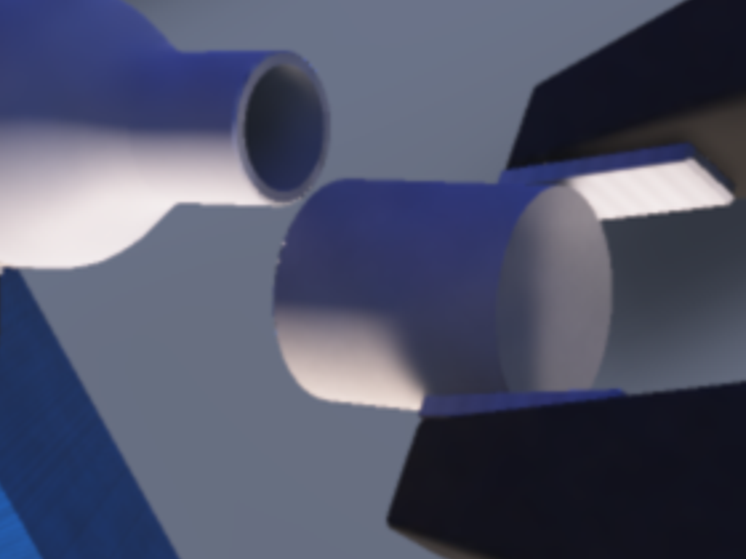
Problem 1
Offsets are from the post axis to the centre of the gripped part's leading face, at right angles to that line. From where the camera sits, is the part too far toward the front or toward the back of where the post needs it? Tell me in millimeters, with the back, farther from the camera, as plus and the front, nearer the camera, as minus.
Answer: +5 mm
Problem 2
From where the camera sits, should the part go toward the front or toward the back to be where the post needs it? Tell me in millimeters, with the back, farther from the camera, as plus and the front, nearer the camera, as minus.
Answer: -5 mm
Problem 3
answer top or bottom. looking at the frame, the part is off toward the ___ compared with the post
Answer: bottom
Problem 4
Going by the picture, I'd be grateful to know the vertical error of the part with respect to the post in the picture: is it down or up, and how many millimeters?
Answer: Down, 11 mm
